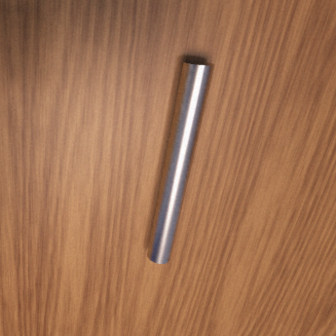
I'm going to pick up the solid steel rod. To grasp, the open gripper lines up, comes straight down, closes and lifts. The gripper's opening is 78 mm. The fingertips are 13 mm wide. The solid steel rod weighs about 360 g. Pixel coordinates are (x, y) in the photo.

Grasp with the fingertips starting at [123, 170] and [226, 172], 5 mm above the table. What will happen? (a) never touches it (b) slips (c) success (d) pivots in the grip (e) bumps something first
c
